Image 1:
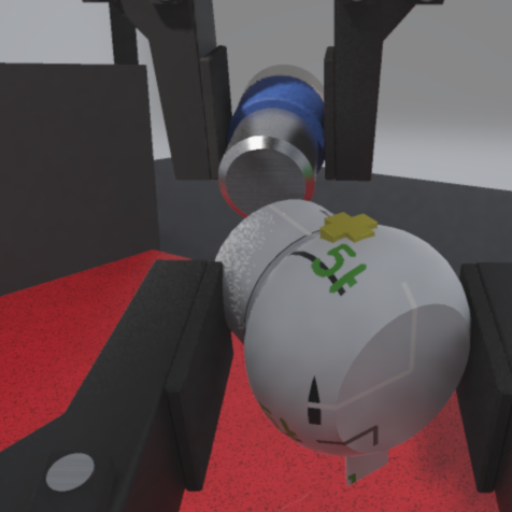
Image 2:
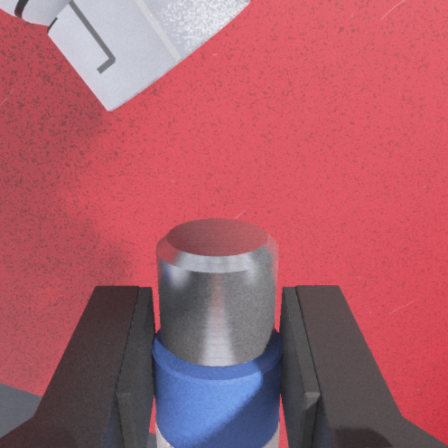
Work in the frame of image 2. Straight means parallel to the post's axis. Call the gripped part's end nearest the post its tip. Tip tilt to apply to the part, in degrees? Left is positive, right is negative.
+35°
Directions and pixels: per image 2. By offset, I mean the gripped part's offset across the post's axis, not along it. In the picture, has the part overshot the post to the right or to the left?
It has overshot to the left.
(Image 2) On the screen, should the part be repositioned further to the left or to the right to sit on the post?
It should be repositioned further to the right.
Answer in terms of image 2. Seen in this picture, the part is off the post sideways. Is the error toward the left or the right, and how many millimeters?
Toward the left, 6.2 mm
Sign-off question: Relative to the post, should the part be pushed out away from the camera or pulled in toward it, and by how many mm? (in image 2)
In toward the camera, 3.0 mm
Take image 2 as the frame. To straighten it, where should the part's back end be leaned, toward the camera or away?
It should be leaned away from the camera.
